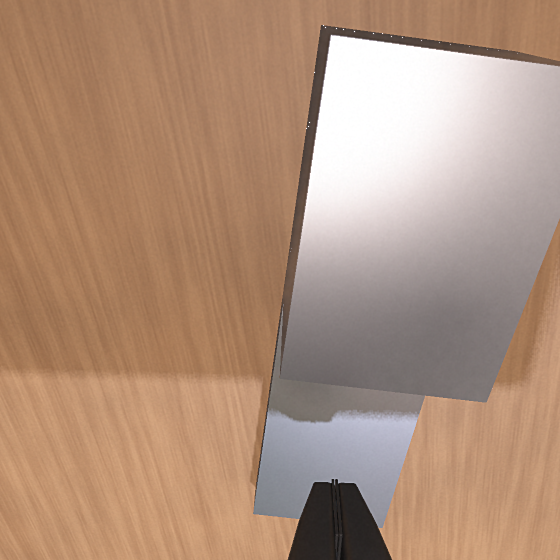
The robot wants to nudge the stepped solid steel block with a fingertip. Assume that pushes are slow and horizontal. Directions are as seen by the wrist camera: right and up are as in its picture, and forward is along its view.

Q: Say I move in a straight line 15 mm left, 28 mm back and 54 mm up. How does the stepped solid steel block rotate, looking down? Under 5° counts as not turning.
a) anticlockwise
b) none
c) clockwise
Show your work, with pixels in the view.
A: The push goes from (333, 498) to (269, 275).
In the view, it goes mostly up.
The center of mass is at (381, 275). Projected to the push's height, it's at (394, 320).
The push's line passes left of the center of mass.
Pushing up, left of the center of mass, turns it clockwise.
Answer: c

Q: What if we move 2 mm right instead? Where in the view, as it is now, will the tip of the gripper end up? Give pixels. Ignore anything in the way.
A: (341, 498)

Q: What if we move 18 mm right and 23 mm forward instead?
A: (389, 465)

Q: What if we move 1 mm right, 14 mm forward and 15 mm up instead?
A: (332, 421)

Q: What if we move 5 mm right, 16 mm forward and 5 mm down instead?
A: (346, 493)

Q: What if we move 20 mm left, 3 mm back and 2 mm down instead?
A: (247, 514)
